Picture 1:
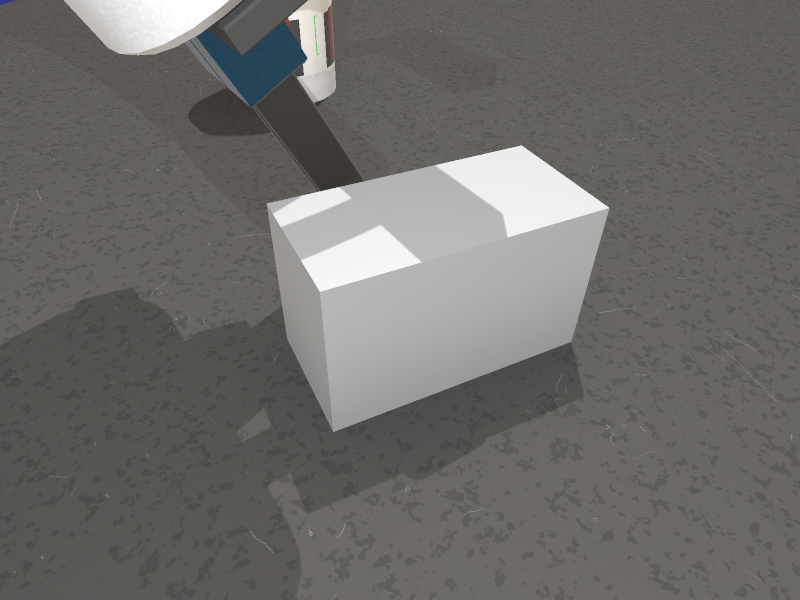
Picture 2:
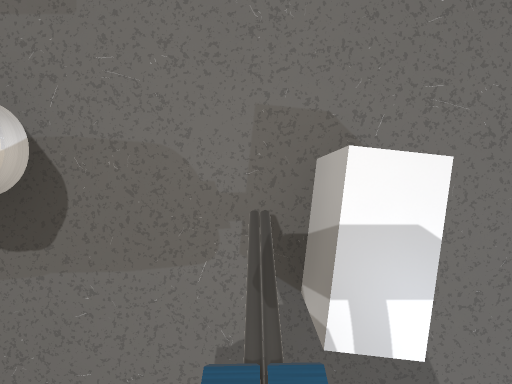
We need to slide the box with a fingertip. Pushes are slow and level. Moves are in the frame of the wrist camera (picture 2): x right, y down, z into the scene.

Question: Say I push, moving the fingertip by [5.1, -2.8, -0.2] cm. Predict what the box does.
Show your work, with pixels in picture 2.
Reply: The push goes from [259, 219] to [344, 174].
In picture 2, it goes mostly right.
The center of mass is at [359, 239]. Projected to the push's height, it's at [349, 233].
The push's line passes above the center of mass.
Pushing right, above the center of mass, turns it clockwise.
Answer: It slides, and turns clockwise by about 15° (seen from above).
